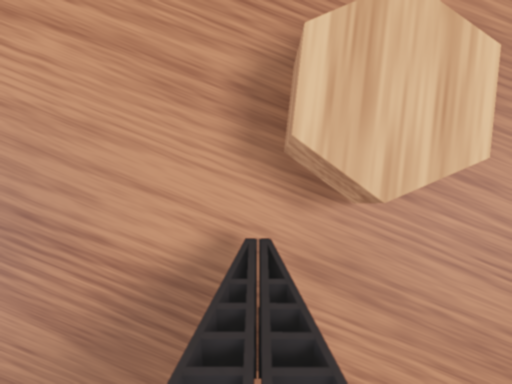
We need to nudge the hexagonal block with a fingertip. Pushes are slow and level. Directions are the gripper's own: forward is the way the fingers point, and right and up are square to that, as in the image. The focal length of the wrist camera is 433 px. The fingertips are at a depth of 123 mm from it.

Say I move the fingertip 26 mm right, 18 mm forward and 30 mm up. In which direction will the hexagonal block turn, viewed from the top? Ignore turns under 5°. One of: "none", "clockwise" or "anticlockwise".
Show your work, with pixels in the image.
The push goes from [258, 262] to [350, 139].
In the image, it goes mostly up.
The center of mass is at [378, 105].
The push's line passes through the center of mass.
Pushing up, through the center of mass, slides it with almost no turn.
Answer: none

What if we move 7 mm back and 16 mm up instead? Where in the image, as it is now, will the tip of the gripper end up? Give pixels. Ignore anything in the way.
[258, 227]

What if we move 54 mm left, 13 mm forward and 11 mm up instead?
[79, 204]

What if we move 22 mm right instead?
[334, 262]

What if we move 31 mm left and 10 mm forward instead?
[158, 241]
